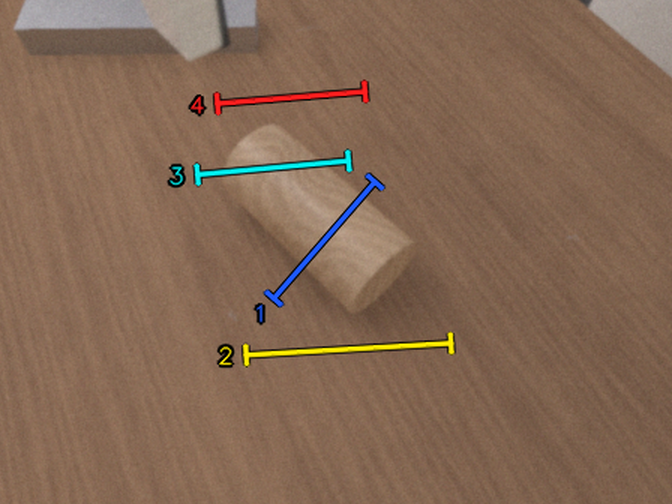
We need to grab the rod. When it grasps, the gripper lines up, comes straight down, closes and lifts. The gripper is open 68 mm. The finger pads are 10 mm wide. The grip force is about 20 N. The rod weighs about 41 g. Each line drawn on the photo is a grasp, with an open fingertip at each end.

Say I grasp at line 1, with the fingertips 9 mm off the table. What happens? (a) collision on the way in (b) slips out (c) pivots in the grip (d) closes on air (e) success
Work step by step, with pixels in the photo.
Open fingertips: (273, 298) and (374, 181)
Way in: clear.
The fingers overlap it by 25 mm from their tips.
Width at the pads: 36 mm
Once gripped, the pads press on it about 10° from head-on.
Weight: about 41 g
Center of mass: (316, 215), 7 mm horizontally from the middle of where it's gripped
The pads can hold that.
Answer: e
